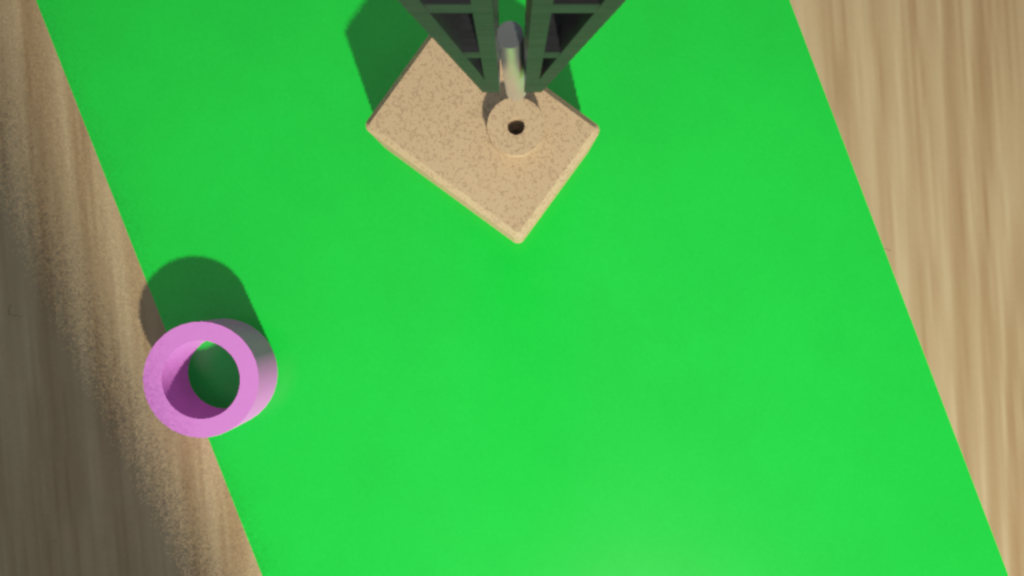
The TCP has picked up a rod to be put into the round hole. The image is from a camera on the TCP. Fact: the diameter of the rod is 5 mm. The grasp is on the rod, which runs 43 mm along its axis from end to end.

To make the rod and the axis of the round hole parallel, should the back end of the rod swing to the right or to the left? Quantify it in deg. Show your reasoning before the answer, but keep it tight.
Tip at [516, 90]
30 mm back along its center line: [512, 55]
If it were straight, that would be at [515, 48]
The difference has a component of 3.6 px to the left
At about 4.93 px/mm, that's 3.6 / 4.93 = 0.7 mm
Its back end leans asin(0.7 / 30) = 1° that way, so its tip points to the right
So: 1° right

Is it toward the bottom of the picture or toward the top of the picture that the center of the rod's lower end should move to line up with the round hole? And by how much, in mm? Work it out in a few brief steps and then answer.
Tip at [516, 90], round hole at [516, 126]
Gap along the axis ≈ 37.9 mm
Pushed straight in, it lands at [516, 126]
Its miss has a component of 0.1 px toward the bottom of the picture
Scale that way ≈ 3.28 px/mm
Offset = 0.1 / 3.28 = 0.0 mm
So: 0.0 mm

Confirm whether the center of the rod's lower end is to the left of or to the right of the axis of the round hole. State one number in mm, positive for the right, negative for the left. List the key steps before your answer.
Tip at [516, 90], round hole at [516, 126]
Gap along the axis ≈ 37.9 mm
Pushed straight in, it lands at [516, 126]
Its miss has a component of 0.2 px to the right
Scale that way ≈ 3.27 px/mm
Offset = 0.2 / 3.27 = 0.1 mm
So: 0.1

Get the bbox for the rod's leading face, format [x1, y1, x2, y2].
[506, 80, 526, 100]

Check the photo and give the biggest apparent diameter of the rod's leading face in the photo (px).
20

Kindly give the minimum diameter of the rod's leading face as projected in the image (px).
20

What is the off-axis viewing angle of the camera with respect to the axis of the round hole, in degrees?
13

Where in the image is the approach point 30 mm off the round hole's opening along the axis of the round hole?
[515, 99]

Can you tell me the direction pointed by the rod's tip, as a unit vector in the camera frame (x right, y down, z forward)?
[0.03, -0.06, 1.00]

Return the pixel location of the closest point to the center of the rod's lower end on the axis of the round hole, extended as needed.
[515, 90]
